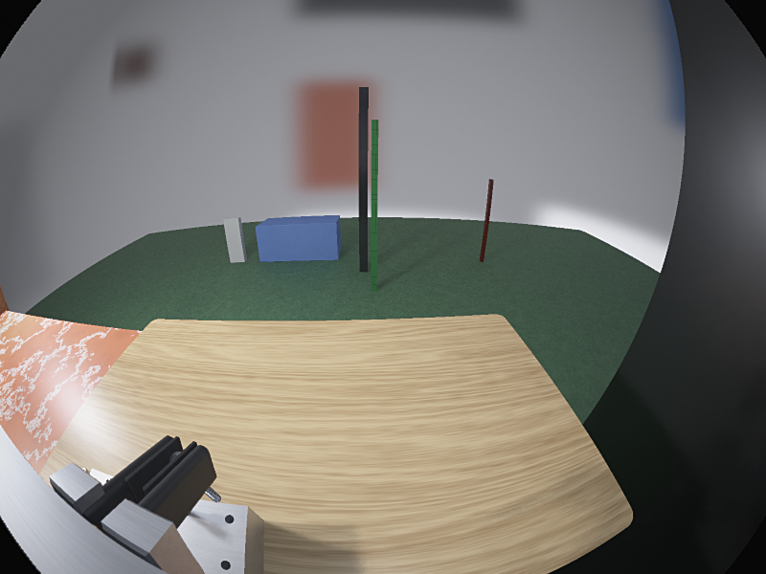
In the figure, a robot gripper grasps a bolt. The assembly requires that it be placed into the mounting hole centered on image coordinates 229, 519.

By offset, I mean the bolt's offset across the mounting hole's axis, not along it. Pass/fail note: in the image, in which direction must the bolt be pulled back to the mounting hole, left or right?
Left

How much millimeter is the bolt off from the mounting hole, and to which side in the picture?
9.4 mm to the right
